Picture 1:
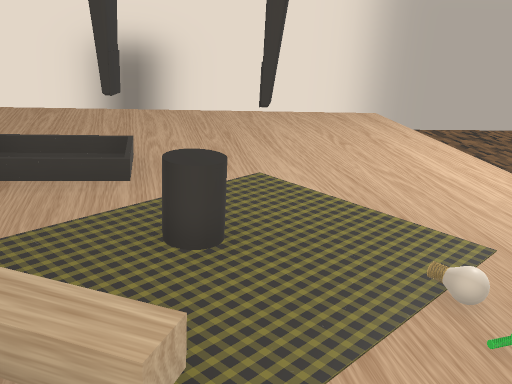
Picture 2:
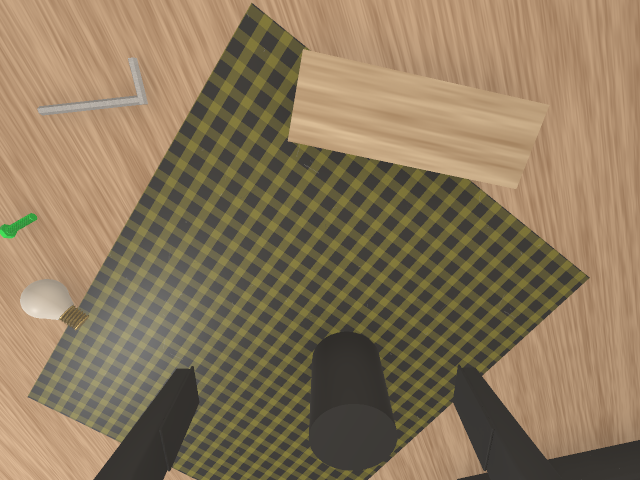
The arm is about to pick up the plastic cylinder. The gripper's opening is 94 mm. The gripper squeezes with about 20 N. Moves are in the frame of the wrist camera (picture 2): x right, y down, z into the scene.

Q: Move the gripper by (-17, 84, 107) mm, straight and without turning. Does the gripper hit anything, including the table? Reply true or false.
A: true

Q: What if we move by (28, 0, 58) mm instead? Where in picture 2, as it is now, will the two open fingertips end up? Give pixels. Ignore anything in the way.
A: (288, 340) and (467, 339)

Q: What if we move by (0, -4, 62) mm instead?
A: (236, 330) and (411, 329)

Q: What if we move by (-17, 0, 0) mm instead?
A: (151, 384) and (409, 383)
